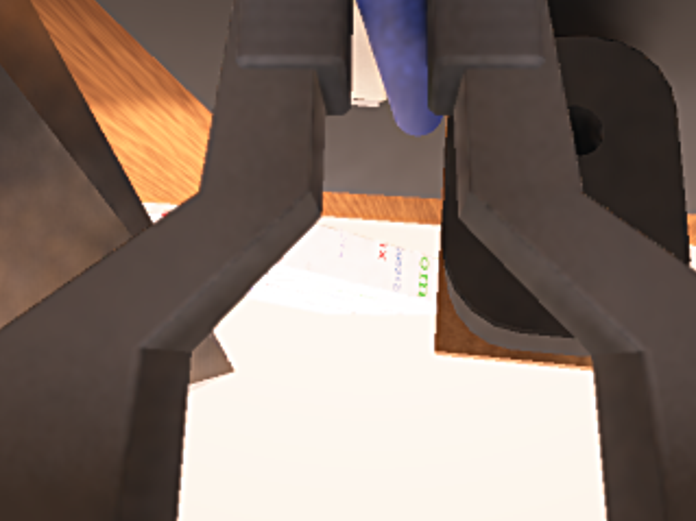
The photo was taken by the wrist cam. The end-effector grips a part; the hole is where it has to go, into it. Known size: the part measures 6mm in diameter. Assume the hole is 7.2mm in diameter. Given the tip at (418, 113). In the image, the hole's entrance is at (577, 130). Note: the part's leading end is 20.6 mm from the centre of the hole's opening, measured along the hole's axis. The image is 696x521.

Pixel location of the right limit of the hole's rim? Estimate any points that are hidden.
(603, 134)
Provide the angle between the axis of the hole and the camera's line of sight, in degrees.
19
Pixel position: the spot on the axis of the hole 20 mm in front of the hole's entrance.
(596, 81)
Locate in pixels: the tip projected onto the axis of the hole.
(597, 79)
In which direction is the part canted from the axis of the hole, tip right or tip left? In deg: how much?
1° right
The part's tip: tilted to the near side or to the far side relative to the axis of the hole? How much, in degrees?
1° to the far side
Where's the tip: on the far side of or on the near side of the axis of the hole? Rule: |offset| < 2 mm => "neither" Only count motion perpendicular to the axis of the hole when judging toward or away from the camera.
near side
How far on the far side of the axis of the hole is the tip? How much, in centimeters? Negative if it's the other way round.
-0.78
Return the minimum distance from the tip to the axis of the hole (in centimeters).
2.21
